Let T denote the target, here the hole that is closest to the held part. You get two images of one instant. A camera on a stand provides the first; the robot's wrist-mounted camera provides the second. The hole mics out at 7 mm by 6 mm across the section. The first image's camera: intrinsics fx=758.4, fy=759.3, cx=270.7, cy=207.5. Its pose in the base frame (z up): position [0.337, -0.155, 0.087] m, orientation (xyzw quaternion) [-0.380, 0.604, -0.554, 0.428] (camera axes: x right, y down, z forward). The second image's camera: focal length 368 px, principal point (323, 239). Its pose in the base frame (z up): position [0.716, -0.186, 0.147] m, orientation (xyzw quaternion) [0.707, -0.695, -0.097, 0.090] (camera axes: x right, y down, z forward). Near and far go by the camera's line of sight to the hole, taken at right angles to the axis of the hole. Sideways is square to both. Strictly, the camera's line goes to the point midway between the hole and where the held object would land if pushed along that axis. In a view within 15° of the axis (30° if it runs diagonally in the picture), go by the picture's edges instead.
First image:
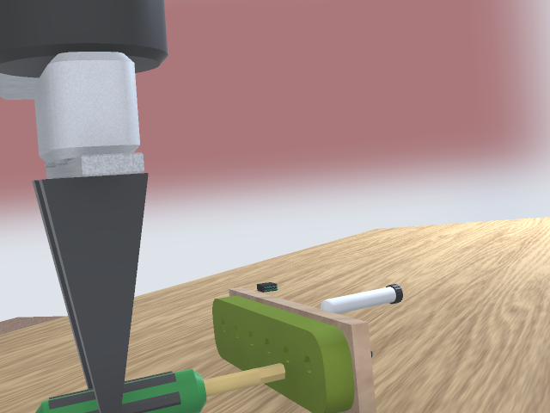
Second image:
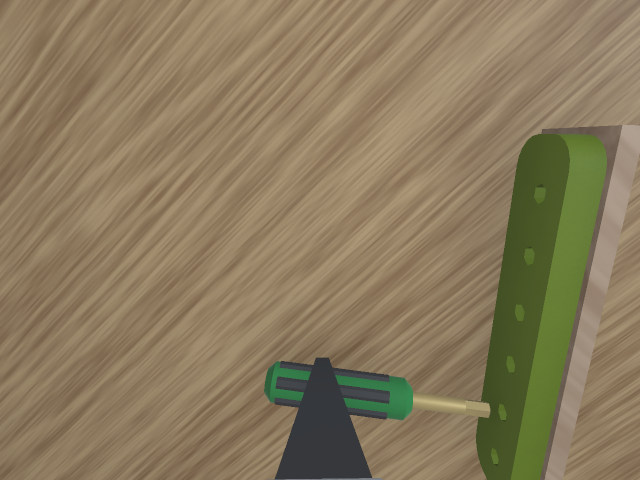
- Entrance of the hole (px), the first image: (286, 354)
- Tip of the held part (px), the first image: (283, 370)
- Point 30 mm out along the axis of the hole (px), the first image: (212, 367)
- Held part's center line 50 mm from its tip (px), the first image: (154, 399)
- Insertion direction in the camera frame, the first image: [0.93, -0.10, 0.34]
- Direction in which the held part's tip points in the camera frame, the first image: [0.95, -0.16, 0.26]
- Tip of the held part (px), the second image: (487, 409)
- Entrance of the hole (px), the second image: (502, 412)
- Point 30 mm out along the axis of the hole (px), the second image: (425, 410)
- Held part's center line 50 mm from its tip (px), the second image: (365, 393)
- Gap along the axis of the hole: 3 mm
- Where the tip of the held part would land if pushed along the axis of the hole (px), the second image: (495, 410)
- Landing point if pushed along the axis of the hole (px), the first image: (290, 369)
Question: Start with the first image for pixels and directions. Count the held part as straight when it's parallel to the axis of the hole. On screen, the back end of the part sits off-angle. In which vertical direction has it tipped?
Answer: Down
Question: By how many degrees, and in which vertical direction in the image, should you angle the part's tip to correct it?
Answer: 2° down
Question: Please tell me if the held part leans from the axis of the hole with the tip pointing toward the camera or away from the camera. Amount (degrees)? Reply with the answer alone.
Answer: Toward, 5°
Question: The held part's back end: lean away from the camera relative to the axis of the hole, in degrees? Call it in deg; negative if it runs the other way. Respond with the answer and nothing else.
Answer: 5
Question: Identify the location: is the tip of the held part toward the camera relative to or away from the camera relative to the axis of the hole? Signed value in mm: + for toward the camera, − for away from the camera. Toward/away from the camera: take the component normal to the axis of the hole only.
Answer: 2
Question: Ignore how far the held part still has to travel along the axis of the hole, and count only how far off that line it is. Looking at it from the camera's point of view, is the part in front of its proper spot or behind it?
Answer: front
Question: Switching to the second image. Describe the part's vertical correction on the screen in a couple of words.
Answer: Move it down
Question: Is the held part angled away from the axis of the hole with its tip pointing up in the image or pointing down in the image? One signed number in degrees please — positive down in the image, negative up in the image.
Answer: 6
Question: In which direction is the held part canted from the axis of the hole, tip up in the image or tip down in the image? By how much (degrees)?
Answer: Down, 6°
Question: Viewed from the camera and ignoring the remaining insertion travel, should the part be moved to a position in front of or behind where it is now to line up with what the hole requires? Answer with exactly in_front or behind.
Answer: in_front
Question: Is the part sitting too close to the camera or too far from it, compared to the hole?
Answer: Too far
